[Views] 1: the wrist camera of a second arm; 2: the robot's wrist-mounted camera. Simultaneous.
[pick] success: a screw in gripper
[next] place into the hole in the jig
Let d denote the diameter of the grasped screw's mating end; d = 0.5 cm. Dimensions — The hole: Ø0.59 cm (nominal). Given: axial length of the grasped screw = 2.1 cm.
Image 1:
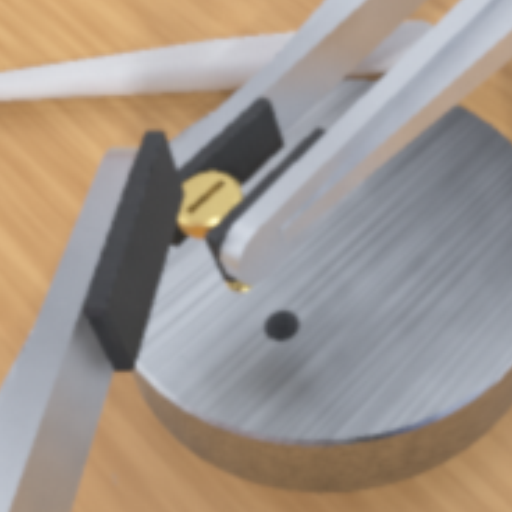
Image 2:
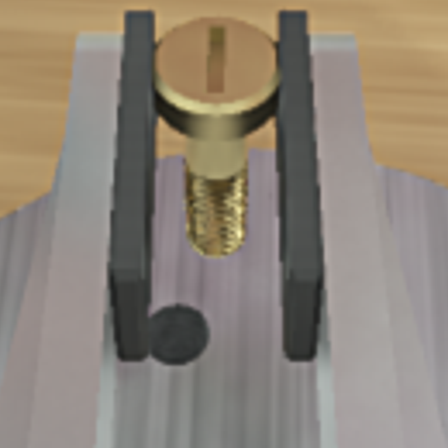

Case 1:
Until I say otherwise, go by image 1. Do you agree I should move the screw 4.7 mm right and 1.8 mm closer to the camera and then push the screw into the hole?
No. Tilt the screw's top 7° right, pivoting on its tip. Then make that move, and push it straight in.
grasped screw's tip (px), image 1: (242, 279)
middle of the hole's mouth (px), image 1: (281, 325)
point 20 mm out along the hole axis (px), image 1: (269, 251)
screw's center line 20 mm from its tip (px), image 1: (207, 200)
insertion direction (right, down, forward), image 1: [-0.06, 0.68, 0.73]
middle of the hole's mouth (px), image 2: (176, 334)
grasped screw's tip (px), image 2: (216, 234)
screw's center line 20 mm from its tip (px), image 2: (216, 67)
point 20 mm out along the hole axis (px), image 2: (153, 215)
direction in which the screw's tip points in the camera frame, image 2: [0.00, 0.70, 0.71]
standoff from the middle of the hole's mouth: 12.3 mm
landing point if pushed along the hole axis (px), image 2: (225, 305)
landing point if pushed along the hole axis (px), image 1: (251, 323)

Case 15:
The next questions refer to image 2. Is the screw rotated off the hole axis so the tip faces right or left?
left
